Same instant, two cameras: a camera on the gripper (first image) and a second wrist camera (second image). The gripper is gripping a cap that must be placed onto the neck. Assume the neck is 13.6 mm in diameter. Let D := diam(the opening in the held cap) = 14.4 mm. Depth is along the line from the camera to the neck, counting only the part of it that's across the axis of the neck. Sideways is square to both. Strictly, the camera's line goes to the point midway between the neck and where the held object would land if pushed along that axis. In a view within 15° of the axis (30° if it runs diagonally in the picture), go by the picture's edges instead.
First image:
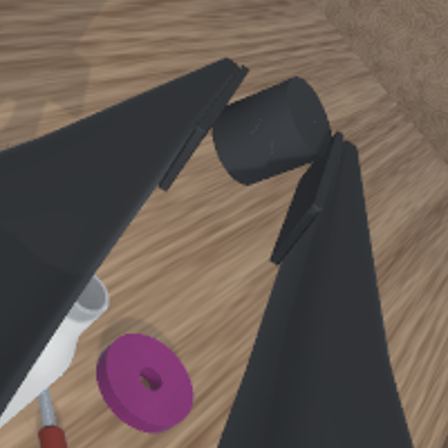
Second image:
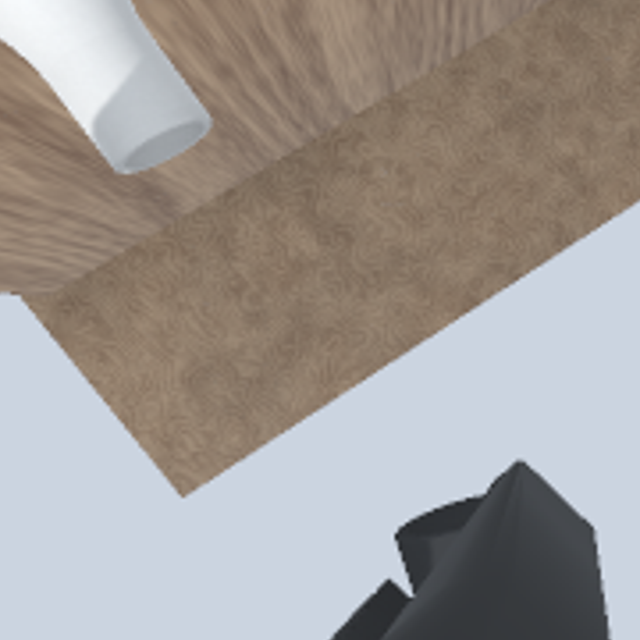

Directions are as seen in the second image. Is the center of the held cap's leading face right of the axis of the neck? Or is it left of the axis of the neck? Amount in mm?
right, 1.8 mm
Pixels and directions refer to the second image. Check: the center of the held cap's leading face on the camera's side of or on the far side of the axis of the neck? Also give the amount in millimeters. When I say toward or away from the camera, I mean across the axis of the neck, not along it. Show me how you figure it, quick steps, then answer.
The second image: leading end at (456, 514), neck at (165, 146)
The first image: leading end at (235, 146), neck at (87, 291)
Let g be the gap along the axis, d the offset away from the second image's camera, and s the offset to the right in the second image
s ≈ 1.8 mm
In the second image it looks 61.4 mm out along the axis: 0.97 g + 0.25 d = 61.4
In the first image it looks 45.7 mm out along the axis: 0.69 g + 0.7 d + 0.2 s = 45.7
Solving: g = 62.5 mm, d = 3.2 mm
Answer: far side, 3.2 mm
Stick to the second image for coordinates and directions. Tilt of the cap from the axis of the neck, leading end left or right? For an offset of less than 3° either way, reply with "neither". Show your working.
Leading end at (456, 514)
10 mm back along its center line: (476, 577)
If it were straight, that would be at (496, 568)
The difference has a component of 21.5 px left
At about 7.03 px/mm, that's 21.5 / 7.03 = 3.1 mm
Its tail end leans asin(3.1 / 10) = 18° that way, so its leading end points right
Answer: right
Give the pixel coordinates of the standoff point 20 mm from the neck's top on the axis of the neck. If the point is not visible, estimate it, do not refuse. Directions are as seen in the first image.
(126, 253)
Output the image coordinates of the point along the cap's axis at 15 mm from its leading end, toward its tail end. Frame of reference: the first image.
(292, 124)
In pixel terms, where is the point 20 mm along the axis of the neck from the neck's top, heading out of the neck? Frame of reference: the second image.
(261, 274)
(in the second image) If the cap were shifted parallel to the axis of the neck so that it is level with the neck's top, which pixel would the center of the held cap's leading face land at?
(182, 145)
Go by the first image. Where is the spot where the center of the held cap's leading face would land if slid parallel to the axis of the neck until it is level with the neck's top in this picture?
(92, 282)
